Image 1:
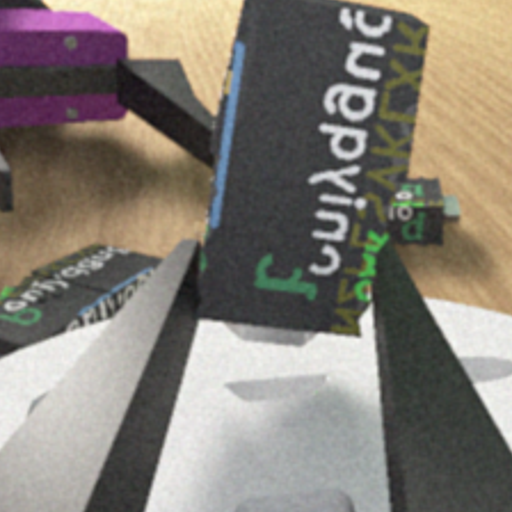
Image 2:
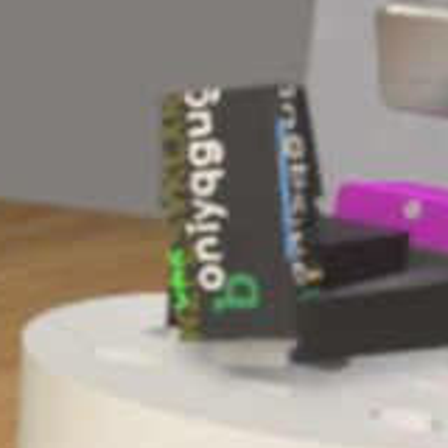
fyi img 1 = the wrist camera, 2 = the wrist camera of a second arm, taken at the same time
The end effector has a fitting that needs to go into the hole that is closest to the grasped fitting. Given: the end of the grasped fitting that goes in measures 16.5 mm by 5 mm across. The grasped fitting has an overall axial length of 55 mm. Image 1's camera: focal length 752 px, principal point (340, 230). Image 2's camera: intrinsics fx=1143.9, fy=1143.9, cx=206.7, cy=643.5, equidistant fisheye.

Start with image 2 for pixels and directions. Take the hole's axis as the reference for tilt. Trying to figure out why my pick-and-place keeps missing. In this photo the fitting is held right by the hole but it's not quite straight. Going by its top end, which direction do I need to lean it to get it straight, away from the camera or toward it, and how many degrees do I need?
Toward the camera, 4°
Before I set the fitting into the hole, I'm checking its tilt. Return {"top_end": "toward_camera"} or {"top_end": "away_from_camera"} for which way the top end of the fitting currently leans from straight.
{"top_end": "away_from_camera"}
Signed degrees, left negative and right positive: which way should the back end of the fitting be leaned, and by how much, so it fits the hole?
+11°
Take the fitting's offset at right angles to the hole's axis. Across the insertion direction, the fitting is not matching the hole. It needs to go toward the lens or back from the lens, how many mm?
Back from the lens, 6.1 mm.
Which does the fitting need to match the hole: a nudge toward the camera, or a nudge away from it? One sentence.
It needs a nudge away from the camera.
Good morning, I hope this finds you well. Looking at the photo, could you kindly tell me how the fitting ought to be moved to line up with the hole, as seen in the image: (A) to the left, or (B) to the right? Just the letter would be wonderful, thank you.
B
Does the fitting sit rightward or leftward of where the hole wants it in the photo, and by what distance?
Leftward, 2.0 mm
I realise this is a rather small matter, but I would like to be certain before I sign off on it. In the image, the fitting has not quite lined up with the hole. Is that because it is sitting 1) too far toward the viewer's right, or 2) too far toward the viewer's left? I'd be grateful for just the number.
2
